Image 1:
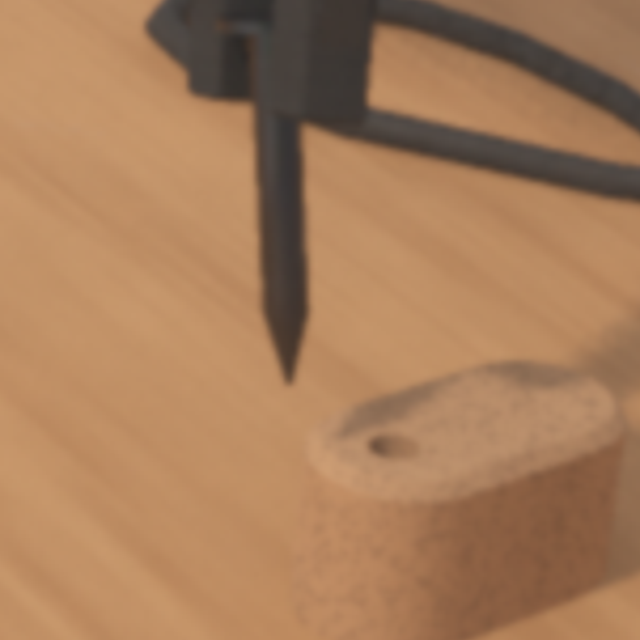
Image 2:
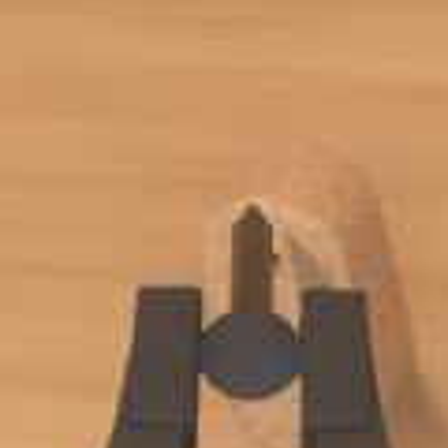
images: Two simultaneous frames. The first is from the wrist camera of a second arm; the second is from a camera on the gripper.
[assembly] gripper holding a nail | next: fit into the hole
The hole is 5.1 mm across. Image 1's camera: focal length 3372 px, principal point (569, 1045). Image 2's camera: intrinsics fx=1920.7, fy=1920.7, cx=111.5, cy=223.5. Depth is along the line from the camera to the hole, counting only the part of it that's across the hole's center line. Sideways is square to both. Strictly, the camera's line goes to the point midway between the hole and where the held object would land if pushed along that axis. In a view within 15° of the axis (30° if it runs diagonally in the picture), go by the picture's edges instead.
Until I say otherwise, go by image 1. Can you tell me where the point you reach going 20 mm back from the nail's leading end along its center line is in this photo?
(279, 157)
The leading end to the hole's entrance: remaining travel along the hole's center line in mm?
7.3 mm
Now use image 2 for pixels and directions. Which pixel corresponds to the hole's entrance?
(260, 263)
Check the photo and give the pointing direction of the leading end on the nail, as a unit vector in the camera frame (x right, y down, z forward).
[0.07, -0.46, 0.89]
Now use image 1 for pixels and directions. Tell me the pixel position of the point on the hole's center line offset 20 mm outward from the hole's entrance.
(414, 245)
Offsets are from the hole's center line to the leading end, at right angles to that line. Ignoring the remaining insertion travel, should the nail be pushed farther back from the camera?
Yes.
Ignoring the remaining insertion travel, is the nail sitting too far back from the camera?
No.
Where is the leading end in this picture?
(289, 385)
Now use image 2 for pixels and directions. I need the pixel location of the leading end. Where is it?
(252, 205)
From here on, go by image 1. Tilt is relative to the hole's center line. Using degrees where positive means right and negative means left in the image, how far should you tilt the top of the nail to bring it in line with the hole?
7°
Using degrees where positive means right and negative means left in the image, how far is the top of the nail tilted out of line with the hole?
-7°
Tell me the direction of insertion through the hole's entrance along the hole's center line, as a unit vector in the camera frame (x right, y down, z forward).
[-0.12, 0.79, 0.60]
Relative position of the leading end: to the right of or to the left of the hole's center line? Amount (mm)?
10.0 mm left
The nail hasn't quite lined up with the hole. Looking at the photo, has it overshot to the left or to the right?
It has overshot to the left.
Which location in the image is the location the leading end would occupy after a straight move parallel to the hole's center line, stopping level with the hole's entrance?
(283, 458)
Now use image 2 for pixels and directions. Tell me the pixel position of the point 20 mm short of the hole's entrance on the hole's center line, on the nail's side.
(206, 345)
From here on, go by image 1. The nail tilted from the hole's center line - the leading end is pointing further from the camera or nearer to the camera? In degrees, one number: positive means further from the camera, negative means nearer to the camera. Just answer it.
-15
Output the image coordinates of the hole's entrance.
(394, 447)
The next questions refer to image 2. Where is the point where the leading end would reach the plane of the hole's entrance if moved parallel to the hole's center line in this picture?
(271, 178)
